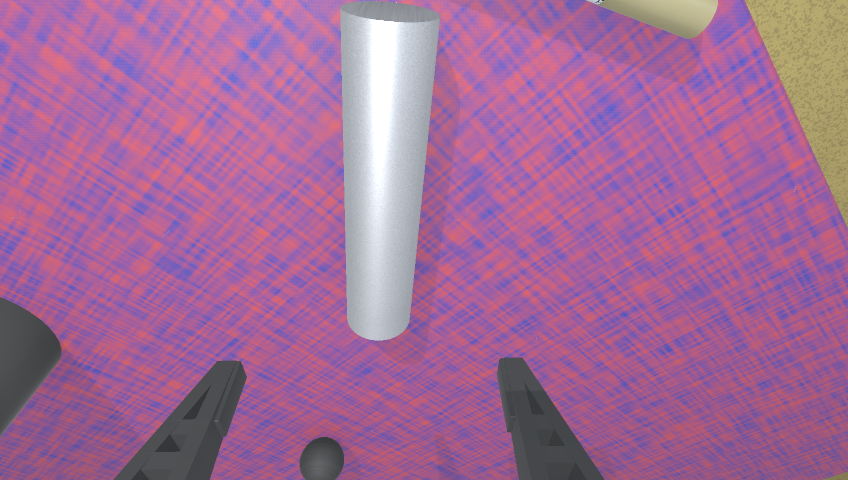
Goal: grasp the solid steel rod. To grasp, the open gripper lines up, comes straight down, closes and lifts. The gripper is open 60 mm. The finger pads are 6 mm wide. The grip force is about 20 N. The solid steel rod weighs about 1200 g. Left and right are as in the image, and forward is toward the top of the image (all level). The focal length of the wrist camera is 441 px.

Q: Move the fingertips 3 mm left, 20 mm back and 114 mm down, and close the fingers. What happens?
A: It's held firmly, and lifts cleanly.

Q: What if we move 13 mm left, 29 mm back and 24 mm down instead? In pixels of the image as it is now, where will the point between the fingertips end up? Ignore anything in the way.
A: [343, 361]

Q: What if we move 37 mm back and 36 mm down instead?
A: [386, 346]

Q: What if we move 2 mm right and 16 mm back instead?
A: [384, 404]

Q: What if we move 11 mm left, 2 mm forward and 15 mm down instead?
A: [334, 314]

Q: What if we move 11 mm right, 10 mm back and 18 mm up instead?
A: [421, 460]

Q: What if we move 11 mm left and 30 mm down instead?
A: [340, 282]

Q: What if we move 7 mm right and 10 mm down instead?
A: [403, 335]
